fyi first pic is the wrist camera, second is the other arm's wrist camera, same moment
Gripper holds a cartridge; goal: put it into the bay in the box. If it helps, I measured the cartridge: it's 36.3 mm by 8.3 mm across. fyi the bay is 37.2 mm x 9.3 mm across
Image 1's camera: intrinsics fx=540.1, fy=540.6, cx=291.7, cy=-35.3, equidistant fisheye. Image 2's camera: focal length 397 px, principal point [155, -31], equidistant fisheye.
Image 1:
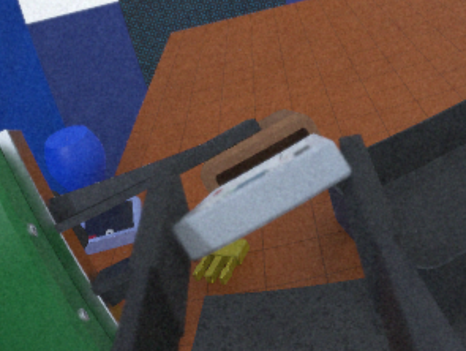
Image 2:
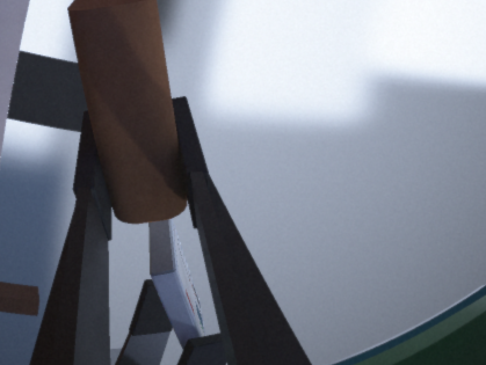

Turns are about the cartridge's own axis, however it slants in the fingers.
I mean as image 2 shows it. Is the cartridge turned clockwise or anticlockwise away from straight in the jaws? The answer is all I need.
Clockwise
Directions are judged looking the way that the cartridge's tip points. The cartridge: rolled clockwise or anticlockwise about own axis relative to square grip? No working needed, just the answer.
Anticlockwise
